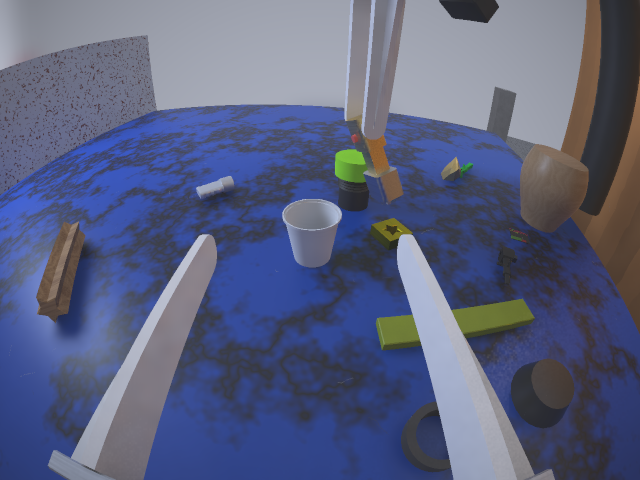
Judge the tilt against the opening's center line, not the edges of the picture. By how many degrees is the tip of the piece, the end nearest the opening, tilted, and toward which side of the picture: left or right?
24° to the right

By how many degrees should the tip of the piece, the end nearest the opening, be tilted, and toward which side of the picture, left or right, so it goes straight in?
24° to the left

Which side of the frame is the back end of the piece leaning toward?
Left

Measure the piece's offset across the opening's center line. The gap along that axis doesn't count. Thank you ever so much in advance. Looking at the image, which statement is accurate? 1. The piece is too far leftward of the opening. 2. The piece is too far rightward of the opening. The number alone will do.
1

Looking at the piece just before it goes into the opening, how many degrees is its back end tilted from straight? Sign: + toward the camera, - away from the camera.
-2°

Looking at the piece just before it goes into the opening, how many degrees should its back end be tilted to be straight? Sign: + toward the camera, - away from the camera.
+2°

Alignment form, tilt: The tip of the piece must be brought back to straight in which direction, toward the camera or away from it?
The tip must be brought back 2° away from the camera.
